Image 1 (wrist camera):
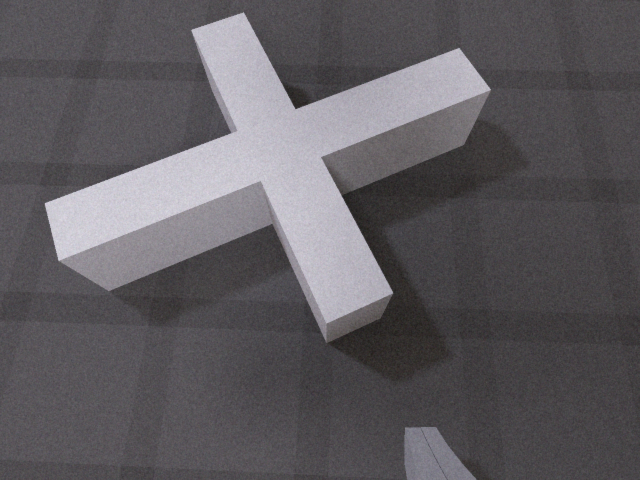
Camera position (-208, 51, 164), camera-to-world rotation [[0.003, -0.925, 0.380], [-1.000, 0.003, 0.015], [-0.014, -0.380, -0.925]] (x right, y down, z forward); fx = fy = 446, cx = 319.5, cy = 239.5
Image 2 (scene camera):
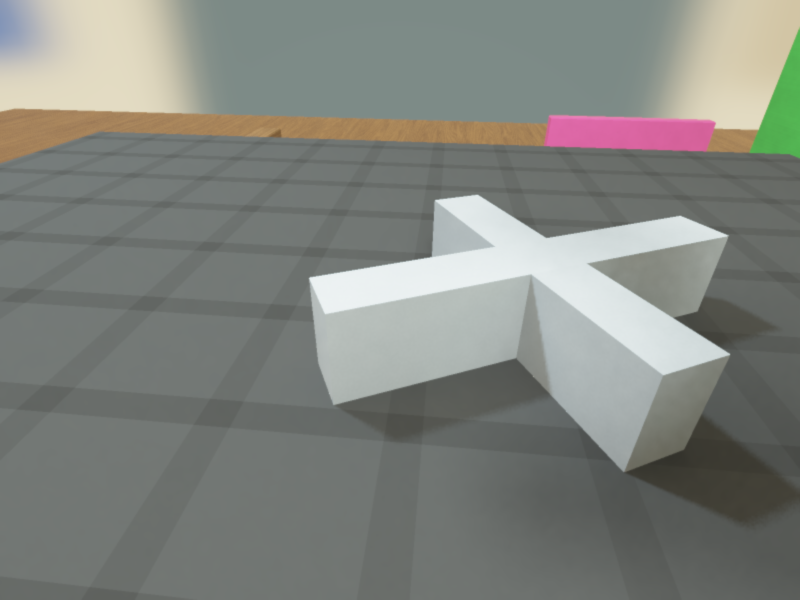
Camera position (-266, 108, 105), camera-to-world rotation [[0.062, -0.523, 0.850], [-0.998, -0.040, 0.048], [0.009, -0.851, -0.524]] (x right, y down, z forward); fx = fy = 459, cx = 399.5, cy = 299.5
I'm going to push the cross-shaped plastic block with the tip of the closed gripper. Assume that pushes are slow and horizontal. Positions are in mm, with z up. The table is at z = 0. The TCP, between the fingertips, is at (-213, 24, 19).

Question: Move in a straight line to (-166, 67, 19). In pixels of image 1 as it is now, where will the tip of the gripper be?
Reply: (277, 289)

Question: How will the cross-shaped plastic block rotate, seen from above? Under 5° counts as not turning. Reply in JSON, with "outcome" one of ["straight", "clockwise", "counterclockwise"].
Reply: {"outcome": "clockwise"}

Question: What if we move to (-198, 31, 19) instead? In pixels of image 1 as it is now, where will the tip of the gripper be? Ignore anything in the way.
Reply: (391, 389)
